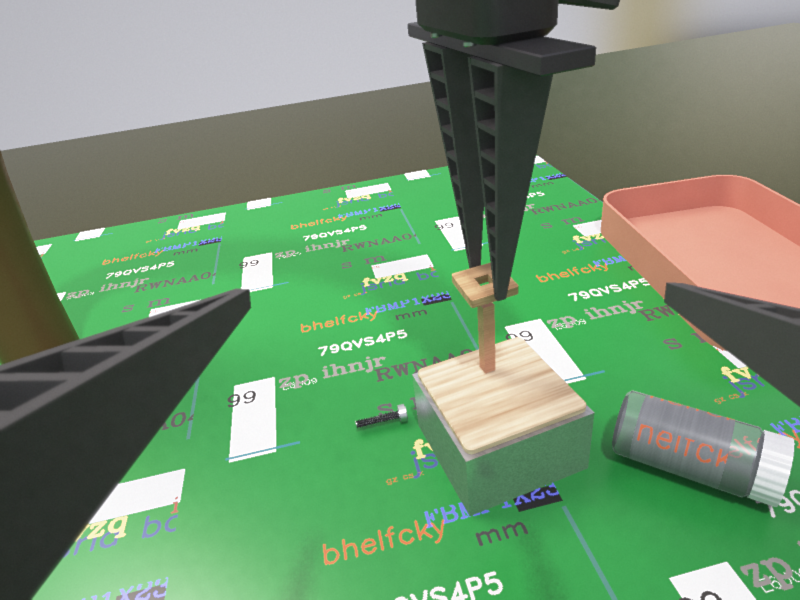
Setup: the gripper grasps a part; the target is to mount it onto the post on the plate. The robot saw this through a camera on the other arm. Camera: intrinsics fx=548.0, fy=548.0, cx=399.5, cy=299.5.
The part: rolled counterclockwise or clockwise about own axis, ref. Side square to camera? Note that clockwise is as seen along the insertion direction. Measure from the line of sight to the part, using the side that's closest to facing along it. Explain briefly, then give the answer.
Across its leading end, its midline runs from (461, 294) to (507, 280)
Square to the camera, that would run from (459, 288) to (509, 287)
So it's rolled about 24° counterclockwise
Answer: counterclockwise

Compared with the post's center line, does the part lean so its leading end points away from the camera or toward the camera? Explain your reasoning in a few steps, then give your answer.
Leading end at (484, 287)
10 mm back along its center line: (483, 271)
If it were straight, that would be at (483, 270)
The difference has a component of 0.8 px toward the camera
At about 1.02 px/mm, that's 0.8 / 1.02 = 0.8 mm
Its upper end leans asin(0.8 / 10) = 5° that way, so its leading end points away from the camera
Answer: away

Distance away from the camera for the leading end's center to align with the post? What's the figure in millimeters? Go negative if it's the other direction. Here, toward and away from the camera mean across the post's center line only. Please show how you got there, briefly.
Leading end at (484, 287), post at (485, 301)
Gap along the axis ≈ 8.8 mm
Pushed straight on, it lands at (484, 302)
Its miss has a component of 0.8 px toward the camera
Scale that way ≈ 1.07 px/mm
Offset = 0.8 / 1.07 = 0.7 mm
Answer: 0.7

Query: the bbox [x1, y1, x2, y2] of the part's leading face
[451, 268, 519, 308]

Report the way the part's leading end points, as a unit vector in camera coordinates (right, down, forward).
[0.12, 0.79, 0.60]

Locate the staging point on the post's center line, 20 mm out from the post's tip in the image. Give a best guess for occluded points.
(484, 268)
